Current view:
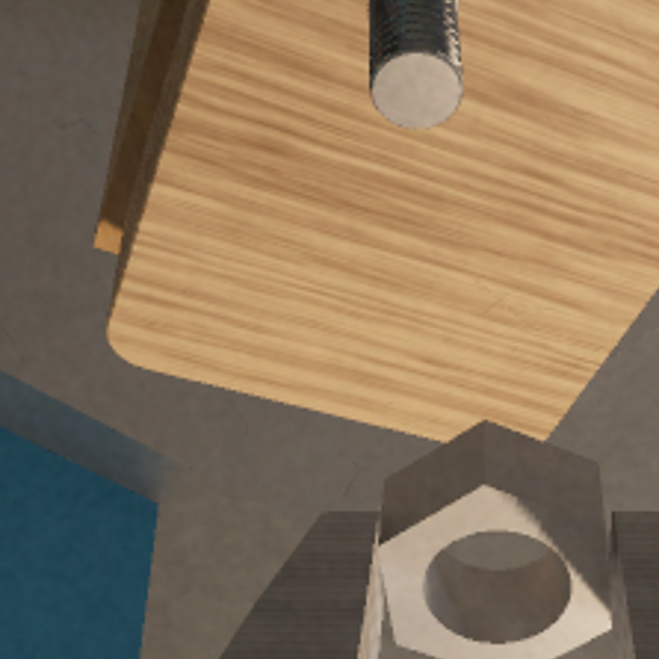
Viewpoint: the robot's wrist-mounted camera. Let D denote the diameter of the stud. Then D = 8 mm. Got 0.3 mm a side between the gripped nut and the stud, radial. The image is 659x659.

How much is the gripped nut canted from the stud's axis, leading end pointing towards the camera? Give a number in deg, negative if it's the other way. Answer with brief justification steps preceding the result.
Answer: If it were straight, the gripped nut would be seen about 54° from end-on
It's seen about 37° from end-on
Its back end leans 54 - 37 = 17° nearer to the camera, so its leading end points further from the camera
So: -17
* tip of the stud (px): (416, 92)
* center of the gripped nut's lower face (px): (497, 516)
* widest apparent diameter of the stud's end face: 93 px
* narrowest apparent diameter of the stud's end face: 79 px
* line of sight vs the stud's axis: 35°
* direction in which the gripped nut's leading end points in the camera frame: [0.00, -0.59, 0.81]
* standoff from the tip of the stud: 44.0 mm
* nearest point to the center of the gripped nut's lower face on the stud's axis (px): (434, 519)
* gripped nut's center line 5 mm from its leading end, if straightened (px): (502, 584)
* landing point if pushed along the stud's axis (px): (463, 90)
